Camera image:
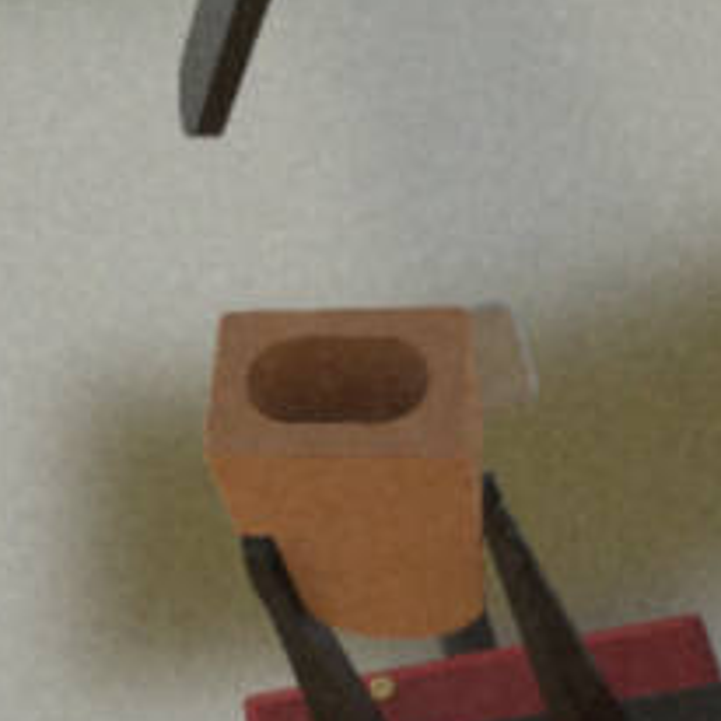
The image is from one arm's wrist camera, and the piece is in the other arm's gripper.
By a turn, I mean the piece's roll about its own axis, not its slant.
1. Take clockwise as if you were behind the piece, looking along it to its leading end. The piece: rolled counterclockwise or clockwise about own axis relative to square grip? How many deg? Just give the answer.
counterclockwise, 12 deg
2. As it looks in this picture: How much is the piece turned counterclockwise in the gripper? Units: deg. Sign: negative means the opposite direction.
-12
